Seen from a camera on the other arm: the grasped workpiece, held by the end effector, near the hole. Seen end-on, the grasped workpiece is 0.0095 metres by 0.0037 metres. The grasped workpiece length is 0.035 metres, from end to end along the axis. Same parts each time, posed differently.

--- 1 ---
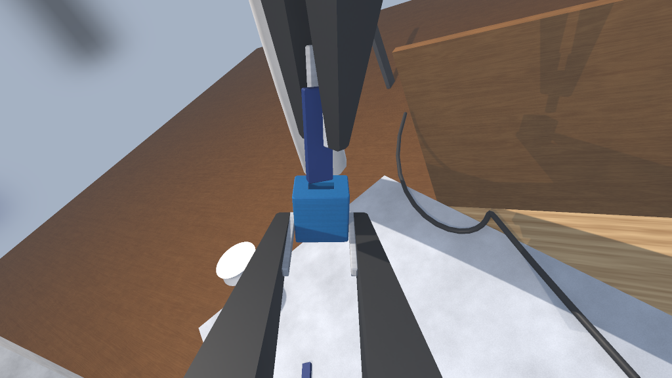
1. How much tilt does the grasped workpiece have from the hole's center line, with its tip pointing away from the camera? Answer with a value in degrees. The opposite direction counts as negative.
-6.7
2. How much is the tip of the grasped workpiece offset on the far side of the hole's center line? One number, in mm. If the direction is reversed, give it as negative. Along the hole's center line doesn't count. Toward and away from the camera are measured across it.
-8.8
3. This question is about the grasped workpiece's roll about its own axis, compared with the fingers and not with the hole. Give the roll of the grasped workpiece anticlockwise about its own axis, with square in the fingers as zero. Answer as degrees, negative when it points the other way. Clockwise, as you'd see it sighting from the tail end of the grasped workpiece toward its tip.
-21.6

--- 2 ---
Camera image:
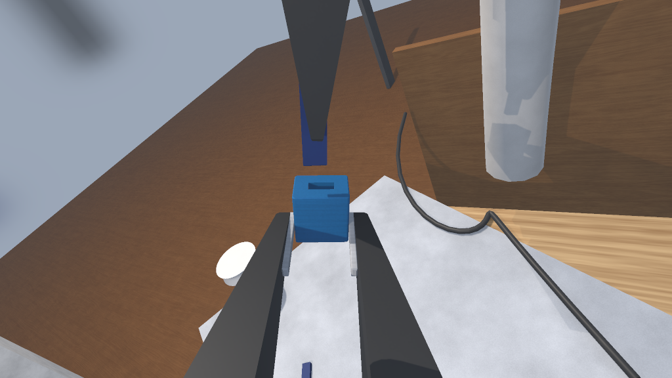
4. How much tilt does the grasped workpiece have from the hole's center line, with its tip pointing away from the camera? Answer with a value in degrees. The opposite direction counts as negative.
0.7
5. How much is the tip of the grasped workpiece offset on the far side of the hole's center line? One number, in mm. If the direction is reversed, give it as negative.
0.2
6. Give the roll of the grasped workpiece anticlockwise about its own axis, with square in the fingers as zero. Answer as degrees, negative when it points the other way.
5.0

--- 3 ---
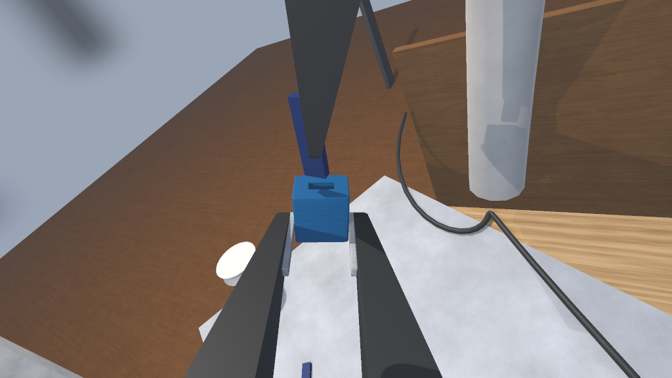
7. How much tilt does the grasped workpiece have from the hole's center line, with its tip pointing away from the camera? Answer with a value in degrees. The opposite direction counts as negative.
4.2
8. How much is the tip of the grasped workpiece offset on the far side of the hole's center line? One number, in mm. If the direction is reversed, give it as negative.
-0.9
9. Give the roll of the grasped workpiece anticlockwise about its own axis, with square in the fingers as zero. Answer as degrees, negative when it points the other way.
-25.9

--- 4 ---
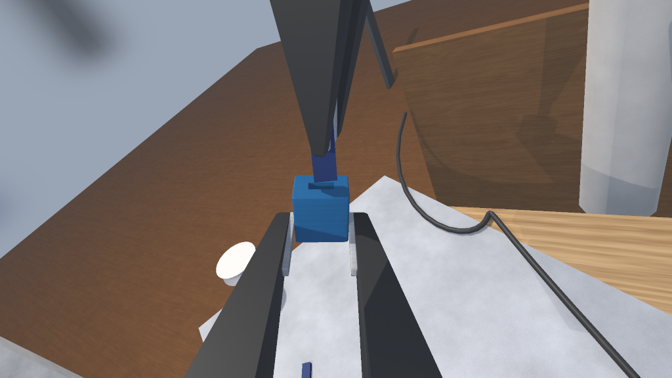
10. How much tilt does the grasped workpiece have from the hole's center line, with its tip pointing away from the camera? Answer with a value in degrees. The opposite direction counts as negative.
-6.9
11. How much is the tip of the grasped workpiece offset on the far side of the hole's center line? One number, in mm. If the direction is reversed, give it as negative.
-0.1
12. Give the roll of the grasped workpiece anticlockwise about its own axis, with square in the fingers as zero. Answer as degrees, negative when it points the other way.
22.2

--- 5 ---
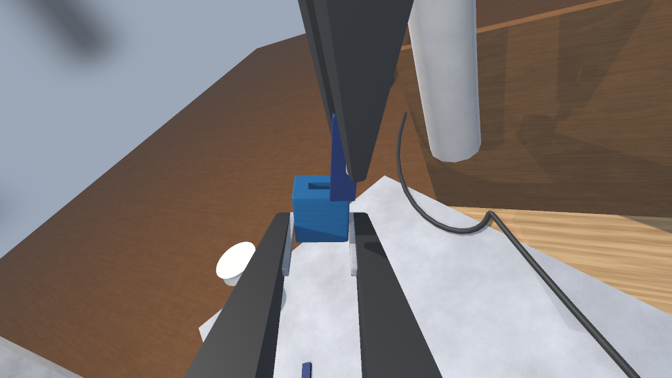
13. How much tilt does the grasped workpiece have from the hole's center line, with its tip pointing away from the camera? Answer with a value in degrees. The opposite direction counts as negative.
3.4
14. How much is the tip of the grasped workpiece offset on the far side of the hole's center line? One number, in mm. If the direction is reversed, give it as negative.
-12.7
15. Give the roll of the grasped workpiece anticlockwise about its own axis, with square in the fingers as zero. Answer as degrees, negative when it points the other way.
-11.7

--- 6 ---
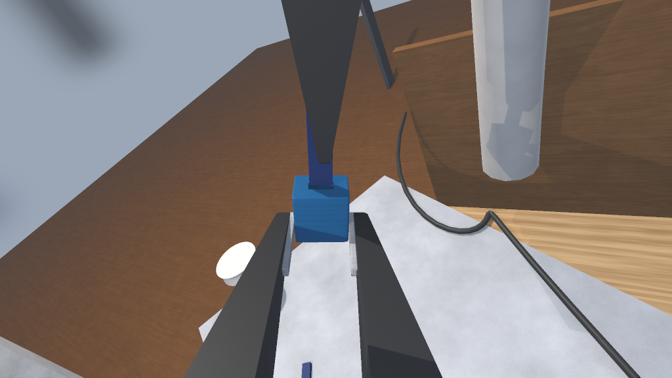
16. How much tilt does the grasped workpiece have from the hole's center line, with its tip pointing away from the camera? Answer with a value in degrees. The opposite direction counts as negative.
0.0
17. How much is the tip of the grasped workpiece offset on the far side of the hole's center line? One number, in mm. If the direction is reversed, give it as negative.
0.0
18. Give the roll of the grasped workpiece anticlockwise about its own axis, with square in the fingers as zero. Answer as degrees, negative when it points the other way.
0.0

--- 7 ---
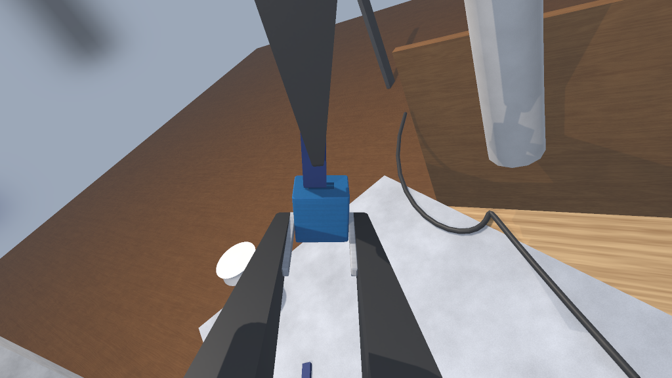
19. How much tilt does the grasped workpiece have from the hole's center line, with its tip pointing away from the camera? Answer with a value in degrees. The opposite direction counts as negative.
0.0
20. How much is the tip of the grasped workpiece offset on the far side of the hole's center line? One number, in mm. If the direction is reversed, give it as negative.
0.0
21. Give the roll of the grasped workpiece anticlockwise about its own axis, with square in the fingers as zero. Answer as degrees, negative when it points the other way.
-1.5

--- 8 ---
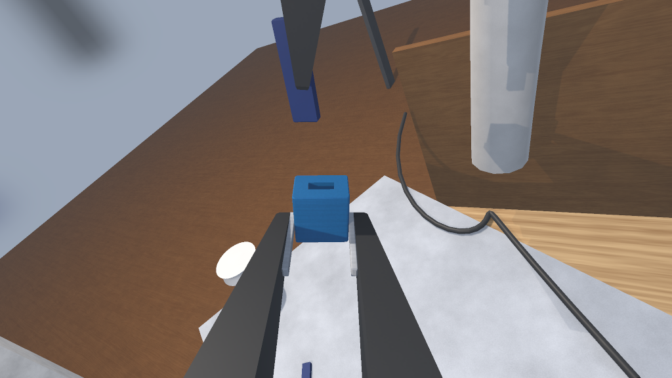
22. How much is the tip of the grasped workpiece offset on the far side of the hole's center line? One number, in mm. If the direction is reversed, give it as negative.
-0.1
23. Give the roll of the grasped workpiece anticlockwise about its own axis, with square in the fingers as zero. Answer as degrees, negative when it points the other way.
-17.0
